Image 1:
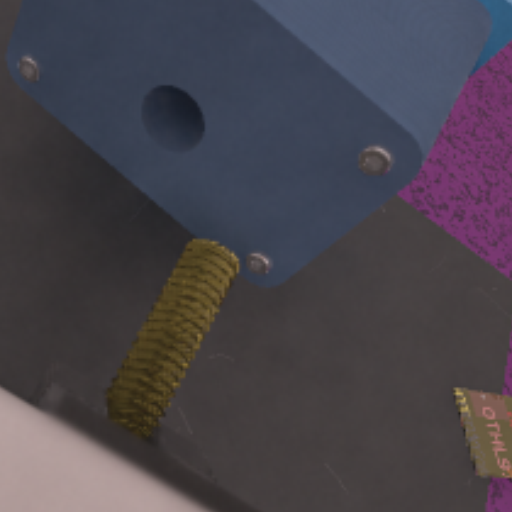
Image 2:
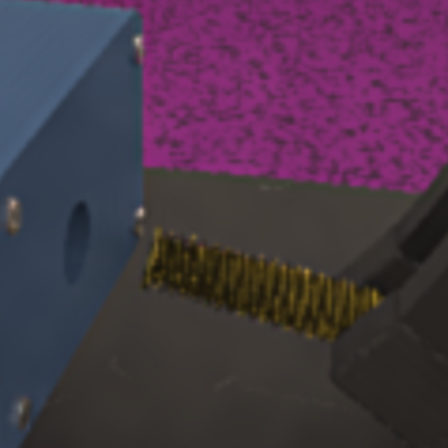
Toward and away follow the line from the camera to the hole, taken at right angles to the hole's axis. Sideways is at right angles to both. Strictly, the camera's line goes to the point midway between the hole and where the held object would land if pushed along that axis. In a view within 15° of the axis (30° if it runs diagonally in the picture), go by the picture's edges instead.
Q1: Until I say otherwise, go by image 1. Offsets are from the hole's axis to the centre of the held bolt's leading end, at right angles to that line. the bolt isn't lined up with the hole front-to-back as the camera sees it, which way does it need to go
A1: forward, toward the camera

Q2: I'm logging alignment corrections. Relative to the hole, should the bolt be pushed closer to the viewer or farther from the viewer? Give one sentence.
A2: It should be pushed closer to the viewer.

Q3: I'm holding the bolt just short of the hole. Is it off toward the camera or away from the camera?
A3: It's off away from the camera.

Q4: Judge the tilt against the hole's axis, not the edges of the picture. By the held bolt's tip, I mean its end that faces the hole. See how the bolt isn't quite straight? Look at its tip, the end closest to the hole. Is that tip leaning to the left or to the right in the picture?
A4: Left

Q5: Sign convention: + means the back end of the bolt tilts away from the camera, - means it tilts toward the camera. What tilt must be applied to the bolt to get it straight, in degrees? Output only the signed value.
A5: -14.4

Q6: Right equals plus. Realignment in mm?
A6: -19.6 mm

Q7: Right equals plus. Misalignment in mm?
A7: 19.6 mm
